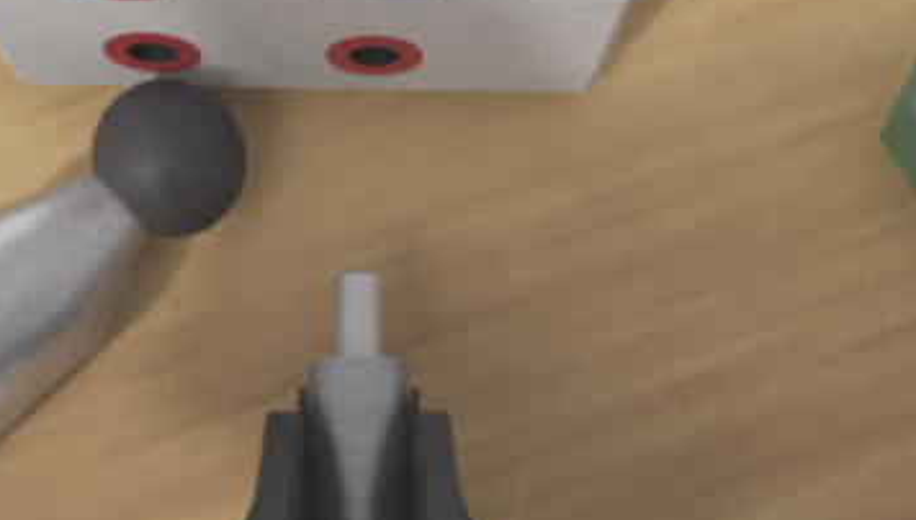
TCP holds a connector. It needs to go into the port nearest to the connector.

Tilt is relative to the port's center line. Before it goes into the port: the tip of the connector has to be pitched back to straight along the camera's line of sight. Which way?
Toward the lens
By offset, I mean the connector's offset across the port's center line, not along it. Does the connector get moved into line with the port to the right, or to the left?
right
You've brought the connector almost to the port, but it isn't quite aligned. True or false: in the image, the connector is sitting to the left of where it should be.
True
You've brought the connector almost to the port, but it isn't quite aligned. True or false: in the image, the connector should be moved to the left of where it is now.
False
